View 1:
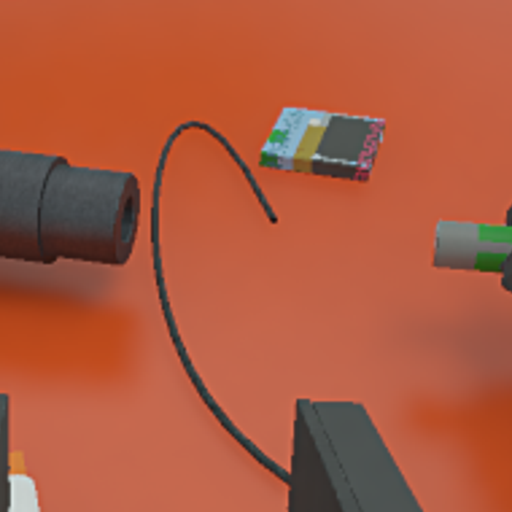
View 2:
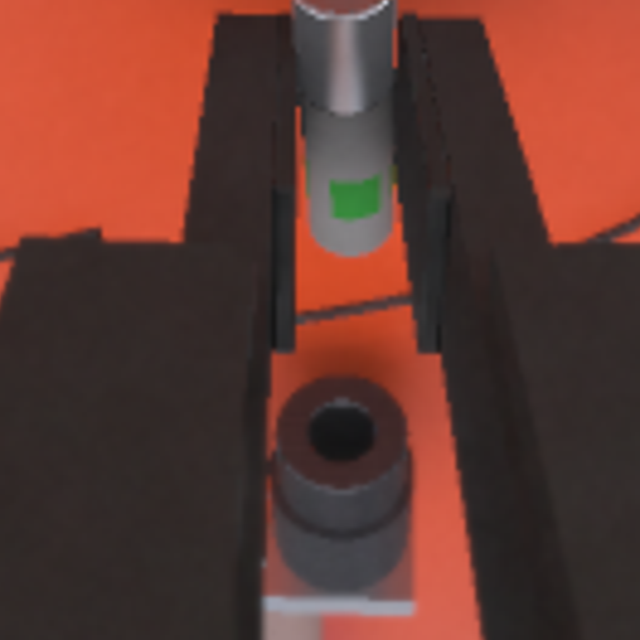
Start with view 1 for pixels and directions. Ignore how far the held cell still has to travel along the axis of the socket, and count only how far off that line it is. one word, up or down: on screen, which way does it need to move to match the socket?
down
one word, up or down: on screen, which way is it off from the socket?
up
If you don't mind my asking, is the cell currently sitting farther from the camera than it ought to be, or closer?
closer
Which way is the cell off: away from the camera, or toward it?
toward
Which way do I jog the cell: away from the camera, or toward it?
away
